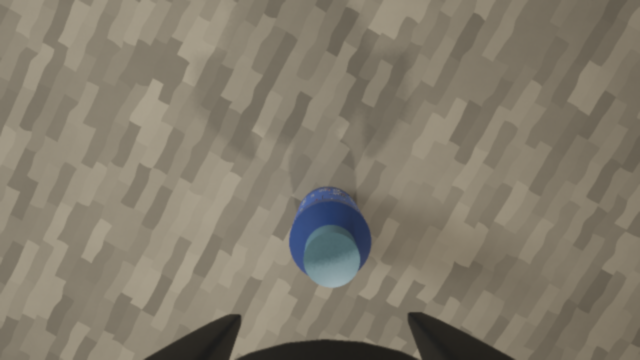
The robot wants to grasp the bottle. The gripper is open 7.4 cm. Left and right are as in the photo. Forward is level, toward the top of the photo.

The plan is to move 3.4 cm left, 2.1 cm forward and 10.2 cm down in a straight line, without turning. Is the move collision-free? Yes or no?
No
